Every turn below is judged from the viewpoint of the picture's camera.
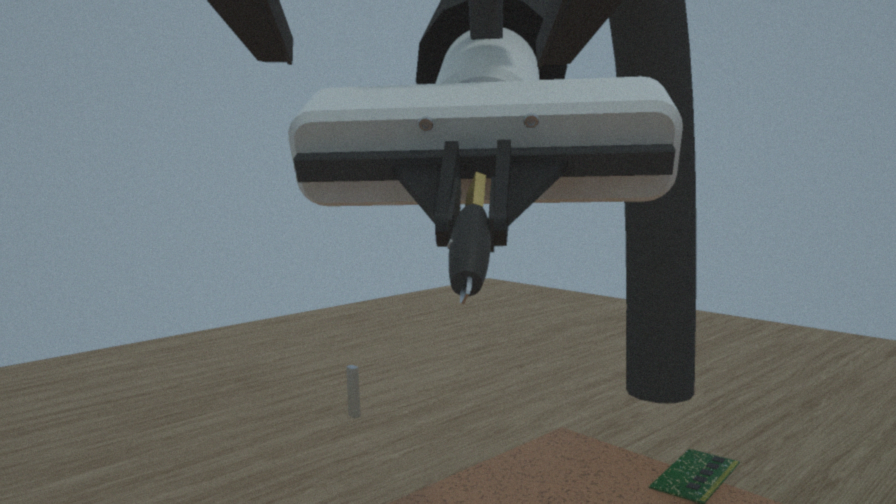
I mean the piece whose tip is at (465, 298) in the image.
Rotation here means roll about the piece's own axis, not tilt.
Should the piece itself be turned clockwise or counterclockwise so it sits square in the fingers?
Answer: counterclockwise
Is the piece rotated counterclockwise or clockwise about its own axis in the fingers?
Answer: clockwise
